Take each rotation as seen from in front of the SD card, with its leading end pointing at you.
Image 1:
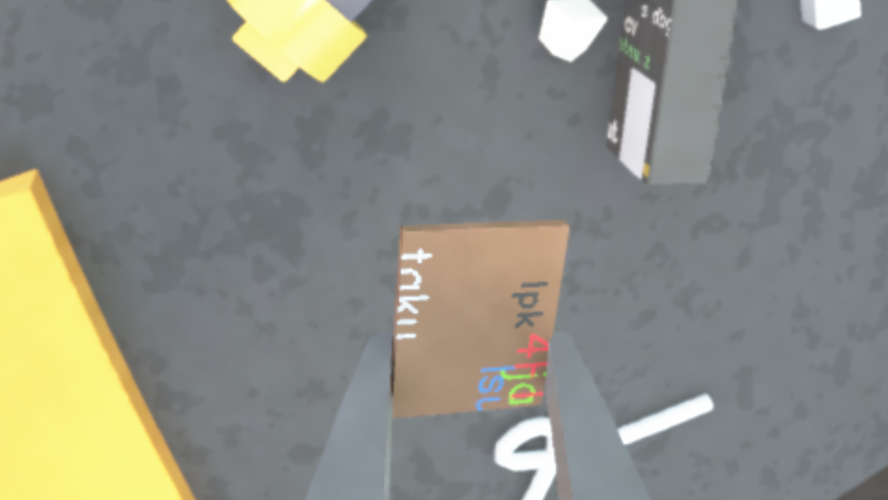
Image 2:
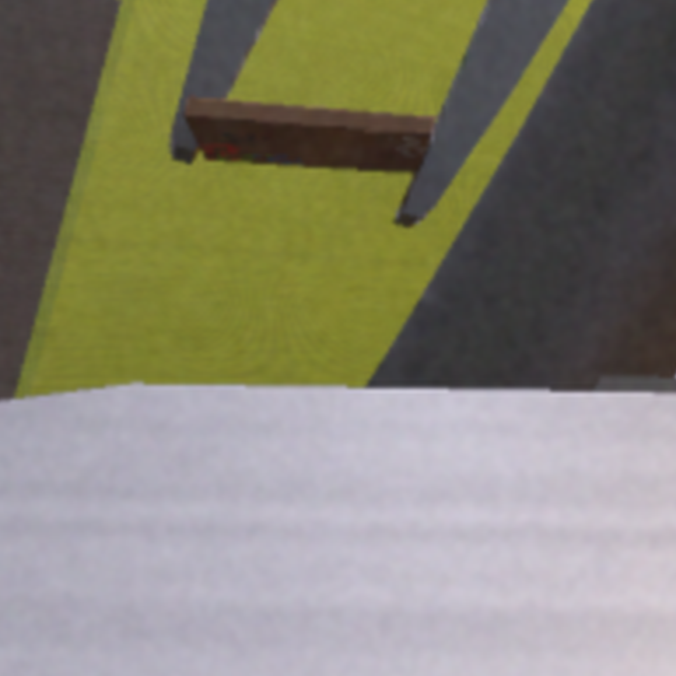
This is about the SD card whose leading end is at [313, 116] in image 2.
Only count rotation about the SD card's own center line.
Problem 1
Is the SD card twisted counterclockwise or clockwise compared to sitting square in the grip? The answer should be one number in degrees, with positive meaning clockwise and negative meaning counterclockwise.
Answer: -13
